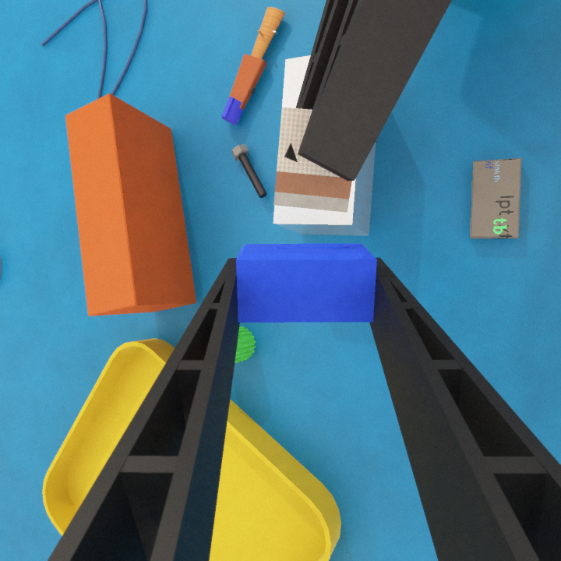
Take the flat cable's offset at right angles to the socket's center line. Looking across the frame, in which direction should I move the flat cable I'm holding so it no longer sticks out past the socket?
To the right.

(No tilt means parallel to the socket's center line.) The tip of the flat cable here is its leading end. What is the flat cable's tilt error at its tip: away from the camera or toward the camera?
The tip is off by 6° away from the camera.

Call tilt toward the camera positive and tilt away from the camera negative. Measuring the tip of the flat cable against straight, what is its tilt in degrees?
-6°

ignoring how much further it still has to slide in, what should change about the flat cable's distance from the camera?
make it farther

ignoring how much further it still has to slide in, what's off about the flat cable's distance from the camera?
it's too close

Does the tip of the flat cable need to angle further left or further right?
Further right

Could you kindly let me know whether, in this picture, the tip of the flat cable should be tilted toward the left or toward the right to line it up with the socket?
The tip should be tilted toward the right.

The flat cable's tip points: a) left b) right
a
